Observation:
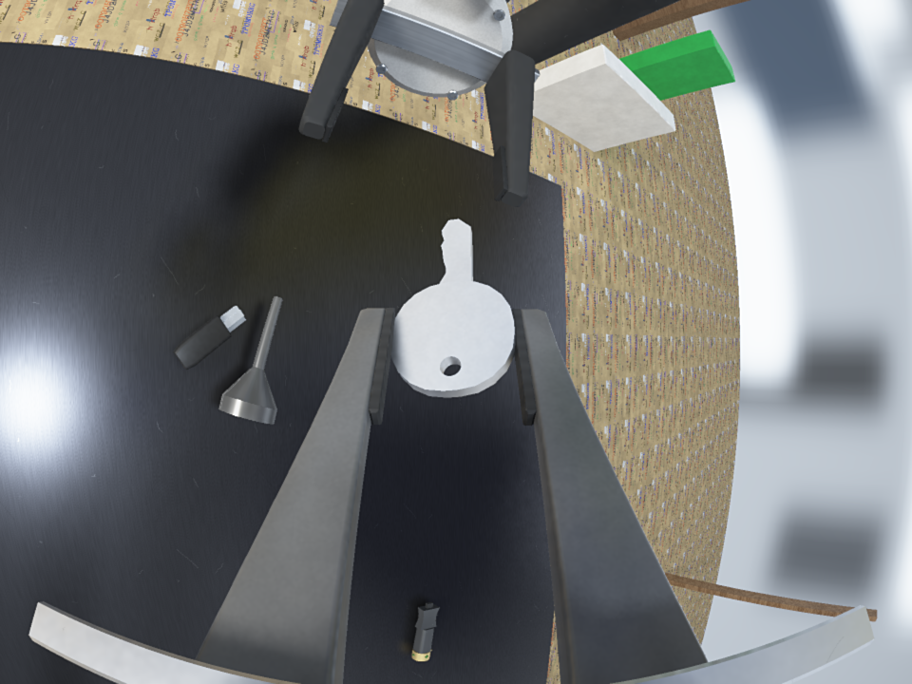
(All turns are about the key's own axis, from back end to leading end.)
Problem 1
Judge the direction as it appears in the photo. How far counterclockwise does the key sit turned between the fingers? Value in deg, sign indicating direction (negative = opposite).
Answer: 12
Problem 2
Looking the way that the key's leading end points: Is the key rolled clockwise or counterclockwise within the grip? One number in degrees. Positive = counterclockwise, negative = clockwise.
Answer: 12
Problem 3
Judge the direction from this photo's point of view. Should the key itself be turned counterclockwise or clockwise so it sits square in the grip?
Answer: Clockwise
